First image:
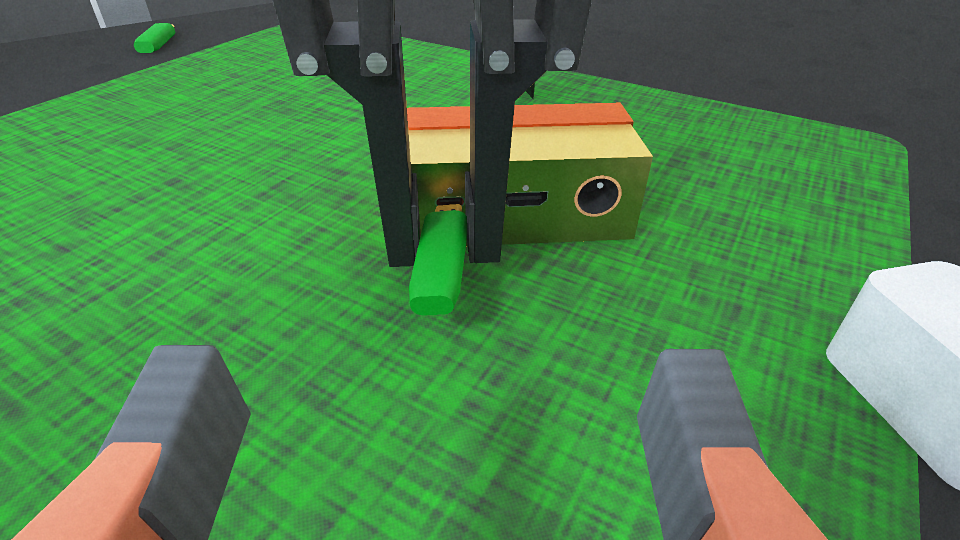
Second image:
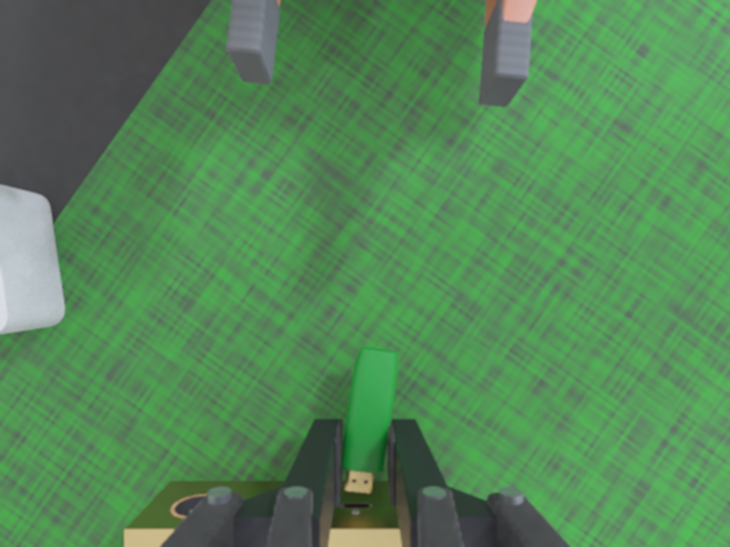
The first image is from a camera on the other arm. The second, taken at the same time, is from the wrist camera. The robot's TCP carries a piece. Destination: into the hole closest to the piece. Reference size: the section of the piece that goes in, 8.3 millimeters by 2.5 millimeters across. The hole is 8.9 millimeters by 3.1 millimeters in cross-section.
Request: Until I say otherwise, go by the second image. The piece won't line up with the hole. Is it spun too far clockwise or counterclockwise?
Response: It's spun 8° too far counterclockwise.
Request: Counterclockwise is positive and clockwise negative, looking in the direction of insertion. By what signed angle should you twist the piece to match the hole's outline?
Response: -8°
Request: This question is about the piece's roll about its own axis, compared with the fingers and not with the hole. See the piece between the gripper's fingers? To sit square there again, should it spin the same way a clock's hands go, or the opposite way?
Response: It should spin the same way as a clock's hands, by 9°.
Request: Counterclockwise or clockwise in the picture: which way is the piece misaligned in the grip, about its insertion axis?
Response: counterclockwise
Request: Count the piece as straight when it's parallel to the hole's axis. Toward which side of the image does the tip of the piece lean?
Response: Left
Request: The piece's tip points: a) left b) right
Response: a
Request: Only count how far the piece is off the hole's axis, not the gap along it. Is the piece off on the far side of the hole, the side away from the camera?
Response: No
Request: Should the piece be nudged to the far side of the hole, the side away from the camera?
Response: Yes
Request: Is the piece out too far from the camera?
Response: No
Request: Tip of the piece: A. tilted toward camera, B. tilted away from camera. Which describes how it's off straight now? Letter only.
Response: A
